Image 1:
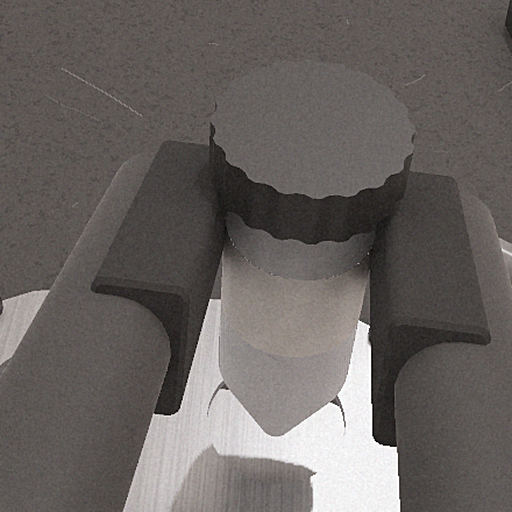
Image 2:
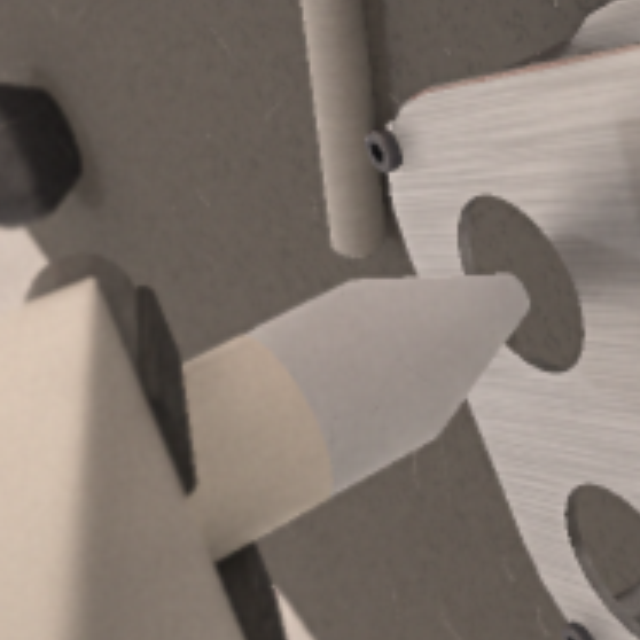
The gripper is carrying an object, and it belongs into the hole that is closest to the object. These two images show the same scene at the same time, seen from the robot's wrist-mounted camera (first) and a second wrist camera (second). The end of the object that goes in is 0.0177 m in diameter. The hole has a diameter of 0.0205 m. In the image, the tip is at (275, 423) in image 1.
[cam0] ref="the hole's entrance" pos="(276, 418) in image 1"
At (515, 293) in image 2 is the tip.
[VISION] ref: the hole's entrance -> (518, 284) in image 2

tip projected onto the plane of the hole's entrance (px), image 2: (527, 286)
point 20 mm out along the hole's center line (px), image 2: (360, 368)
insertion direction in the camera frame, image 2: [0.85, -0.42, 0.33]
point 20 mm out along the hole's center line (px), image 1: (286, 336)
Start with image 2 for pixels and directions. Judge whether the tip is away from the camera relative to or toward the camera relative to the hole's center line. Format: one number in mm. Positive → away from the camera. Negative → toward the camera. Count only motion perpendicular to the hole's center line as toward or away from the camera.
-1.6
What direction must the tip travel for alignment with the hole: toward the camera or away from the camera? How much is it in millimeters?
away, 1.6 mm
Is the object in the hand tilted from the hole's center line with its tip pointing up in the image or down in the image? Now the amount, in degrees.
0°
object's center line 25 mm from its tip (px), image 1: (288, 316)
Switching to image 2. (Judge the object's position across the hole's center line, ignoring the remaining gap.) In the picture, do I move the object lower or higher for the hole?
Move it higher in the picture.
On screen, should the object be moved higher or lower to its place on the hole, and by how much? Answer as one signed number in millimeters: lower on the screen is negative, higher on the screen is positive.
+0.7 mm
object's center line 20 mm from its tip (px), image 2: (355, 378)
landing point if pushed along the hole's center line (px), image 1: (274, 429)
